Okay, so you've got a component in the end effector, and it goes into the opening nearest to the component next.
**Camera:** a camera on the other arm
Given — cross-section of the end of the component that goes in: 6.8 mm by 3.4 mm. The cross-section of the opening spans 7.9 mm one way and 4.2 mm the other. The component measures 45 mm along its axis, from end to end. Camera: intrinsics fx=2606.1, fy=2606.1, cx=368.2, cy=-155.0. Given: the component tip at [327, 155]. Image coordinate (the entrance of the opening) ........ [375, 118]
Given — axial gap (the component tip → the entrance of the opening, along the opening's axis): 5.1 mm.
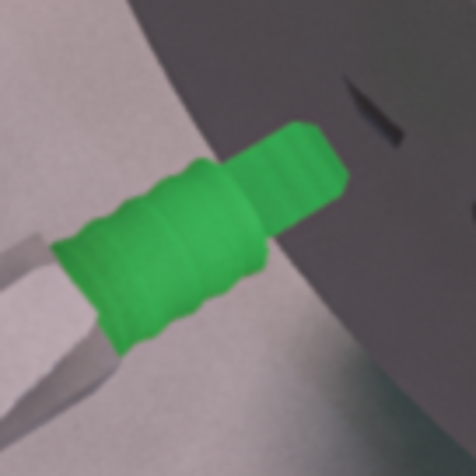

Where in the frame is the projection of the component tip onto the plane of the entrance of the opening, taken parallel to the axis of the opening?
[376, 118]
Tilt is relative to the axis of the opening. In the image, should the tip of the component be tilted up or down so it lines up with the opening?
up
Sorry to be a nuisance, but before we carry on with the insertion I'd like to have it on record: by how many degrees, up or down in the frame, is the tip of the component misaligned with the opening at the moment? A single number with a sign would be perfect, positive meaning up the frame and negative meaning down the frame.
-5°
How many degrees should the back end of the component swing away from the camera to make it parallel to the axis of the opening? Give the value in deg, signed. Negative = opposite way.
9
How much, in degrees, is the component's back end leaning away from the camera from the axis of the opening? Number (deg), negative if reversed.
-9
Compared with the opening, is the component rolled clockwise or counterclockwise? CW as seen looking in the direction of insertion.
clockwise
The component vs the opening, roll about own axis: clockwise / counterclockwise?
clockwise
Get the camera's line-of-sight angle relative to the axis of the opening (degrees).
72°
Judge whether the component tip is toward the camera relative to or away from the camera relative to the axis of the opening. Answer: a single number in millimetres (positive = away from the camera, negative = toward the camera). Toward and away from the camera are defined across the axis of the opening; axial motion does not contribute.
0
